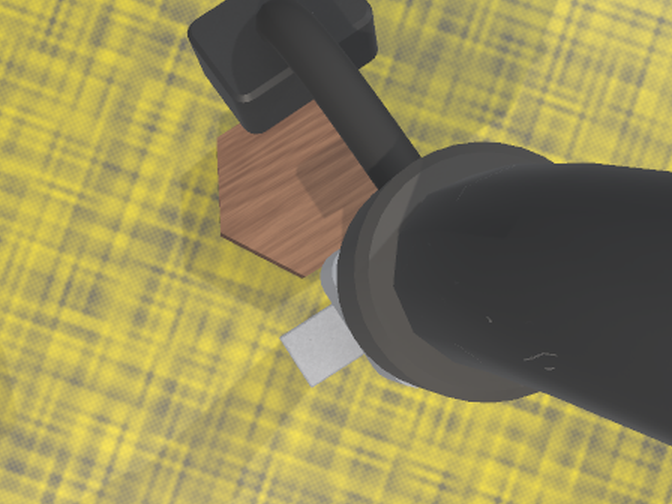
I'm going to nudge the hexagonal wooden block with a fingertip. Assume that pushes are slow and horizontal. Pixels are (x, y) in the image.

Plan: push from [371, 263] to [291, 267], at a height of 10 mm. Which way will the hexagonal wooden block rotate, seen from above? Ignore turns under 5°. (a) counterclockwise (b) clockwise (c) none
b
